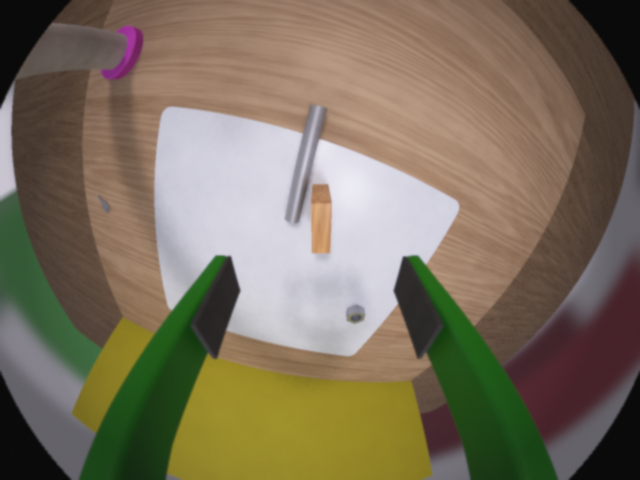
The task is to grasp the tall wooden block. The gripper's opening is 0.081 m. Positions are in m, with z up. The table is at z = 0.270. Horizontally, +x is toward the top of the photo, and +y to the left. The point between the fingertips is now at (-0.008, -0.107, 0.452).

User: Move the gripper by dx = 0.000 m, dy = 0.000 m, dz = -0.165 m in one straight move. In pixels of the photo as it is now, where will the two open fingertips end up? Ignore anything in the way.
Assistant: (282, 183) and (351, 183)

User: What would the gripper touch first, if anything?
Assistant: Nothing

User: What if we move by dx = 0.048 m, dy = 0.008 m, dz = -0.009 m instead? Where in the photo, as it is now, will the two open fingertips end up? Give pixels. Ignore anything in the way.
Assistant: (208, 176) and (391, 174)

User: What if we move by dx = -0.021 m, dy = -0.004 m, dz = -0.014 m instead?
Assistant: (257, 285) and (389, 285)
